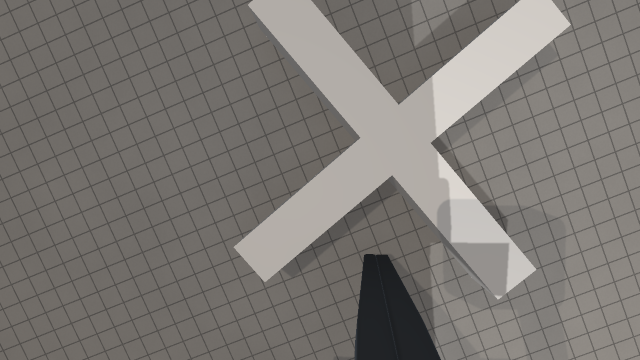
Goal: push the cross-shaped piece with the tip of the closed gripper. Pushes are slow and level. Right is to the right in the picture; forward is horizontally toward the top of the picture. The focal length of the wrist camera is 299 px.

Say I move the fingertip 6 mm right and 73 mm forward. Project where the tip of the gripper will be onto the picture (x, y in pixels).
(390, 105)

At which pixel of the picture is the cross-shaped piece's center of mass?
(389, 141)

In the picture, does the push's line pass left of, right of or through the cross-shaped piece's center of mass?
Through it

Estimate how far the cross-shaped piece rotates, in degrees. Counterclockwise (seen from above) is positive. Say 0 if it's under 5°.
0

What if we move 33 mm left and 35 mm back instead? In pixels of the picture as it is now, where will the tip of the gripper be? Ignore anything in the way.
(305, 331)
